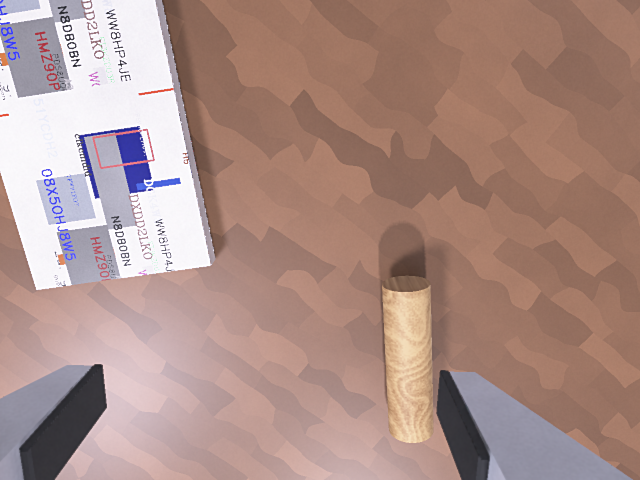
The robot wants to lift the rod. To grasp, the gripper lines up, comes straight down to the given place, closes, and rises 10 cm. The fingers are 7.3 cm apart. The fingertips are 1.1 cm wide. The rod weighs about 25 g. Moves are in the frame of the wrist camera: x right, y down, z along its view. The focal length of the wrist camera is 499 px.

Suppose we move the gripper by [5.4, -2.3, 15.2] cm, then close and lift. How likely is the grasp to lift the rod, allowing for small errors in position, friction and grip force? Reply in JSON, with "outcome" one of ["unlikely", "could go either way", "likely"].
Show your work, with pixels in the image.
Open fingertips: [333, 258] and [472, 260]
Their height above the table: 0.7 cm
Way in: clear.
Between the pads: nothing. They close 0.5 cm to the side of it.
Answer: {"outcome": "unlikely"}

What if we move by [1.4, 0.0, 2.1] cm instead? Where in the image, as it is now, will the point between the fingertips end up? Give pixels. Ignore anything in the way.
[333, 364]

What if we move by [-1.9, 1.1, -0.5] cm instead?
[180, 447]

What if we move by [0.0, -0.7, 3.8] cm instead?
[284, 327]

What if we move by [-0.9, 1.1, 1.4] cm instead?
[240, 414]

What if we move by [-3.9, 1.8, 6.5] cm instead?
[178, 384]

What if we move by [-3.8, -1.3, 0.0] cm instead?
[100, 327]

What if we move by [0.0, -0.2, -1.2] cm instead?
[265, 396]
